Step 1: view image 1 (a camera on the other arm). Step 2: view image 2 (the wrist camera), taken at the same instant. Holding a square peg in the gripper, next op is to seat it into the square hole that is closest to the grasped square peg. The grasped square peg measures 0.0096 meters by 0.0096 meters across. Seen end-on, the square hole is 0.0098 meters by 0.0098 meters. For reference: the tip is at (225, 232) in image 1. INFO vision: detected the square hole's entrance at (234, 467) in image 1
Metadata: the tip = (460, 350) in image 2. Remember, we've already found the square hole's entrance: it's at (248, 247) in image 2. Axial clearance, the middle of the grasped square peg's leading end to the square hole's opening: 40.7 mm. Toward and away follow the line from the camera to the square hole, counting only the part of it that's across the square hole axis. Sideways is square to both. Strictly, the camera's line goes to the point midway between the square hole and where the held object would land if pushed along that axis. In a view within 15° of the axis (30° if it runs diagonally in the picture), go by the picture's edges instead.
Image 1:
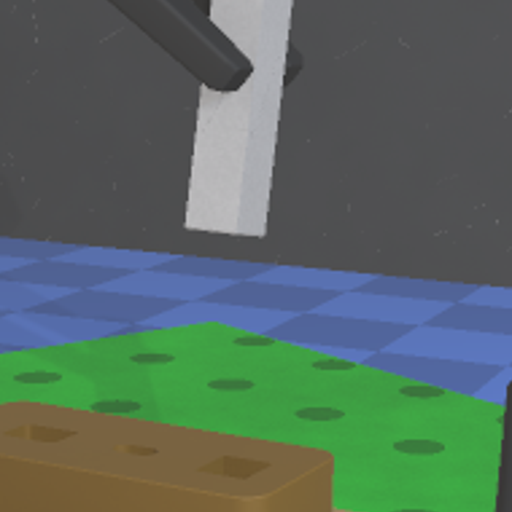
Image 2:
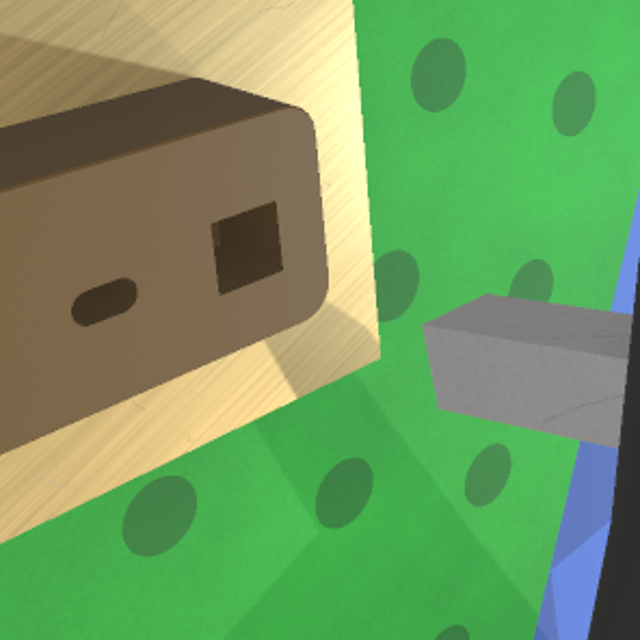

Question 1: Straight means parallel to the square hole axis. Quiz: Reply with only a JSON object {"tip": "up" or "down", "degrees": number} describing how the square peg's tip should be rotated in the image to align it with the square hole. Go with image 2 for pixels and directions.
{"tip": "up", "degrees": 8}
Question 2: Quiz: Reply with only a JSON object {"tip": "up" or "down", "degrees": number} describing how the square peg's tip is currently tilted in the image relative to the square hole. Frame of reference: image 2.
{"tip": "down", "degrees": 8}
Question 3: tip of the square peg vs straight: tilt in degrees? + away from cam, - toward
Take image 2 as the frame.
+6°
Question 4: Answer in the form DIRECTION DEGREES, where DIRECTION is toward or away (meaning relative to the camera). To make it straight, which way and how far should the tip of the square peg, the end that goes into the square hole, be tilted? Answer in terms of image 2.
toward 6
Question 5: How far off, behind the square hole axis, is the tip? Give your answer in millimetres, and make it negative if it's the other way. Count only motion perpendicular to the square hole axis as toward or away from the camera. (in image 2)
-2
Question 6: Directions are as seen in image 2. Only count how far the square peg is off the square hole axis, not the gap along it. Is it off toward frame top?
No
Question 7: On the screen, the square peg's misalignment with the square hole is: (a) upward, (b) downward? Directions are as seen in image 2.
(b) downward
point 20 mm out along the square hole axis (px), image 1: (236, 354)
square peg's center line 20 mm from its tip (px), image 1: (238, 114)
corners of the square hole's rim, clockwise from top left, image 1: (193, 470), (224, 455), (273, 463), (244, 479)
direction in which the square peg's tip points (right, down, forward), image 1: [-0.12, 0.99, 0.01]
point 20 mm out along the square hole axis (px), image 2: (352, 289)
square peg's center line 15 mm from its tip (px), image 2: (562, 368)
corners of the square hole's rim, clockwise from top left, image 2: (210, 223), (275, 200), (283, 270), (219, 296)
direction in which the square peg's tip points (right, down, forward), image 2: [-0.78, -0.05, 0.63]
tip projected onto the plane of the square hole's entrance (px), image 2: (231, 256)
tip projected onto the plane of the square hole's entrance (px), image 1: (220, 465)
